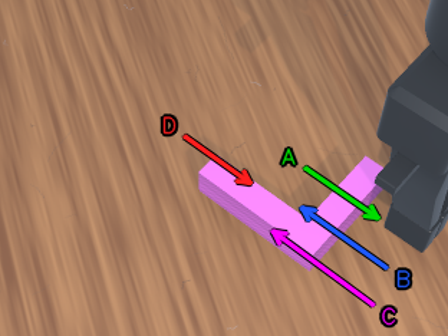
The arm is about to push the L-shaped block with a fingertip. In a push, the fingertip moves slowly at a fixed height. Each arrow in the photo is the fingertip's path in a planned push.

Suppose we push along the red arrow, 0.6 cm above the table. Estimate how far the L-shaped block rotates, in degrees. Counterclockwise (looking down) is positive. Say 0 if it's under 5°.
0
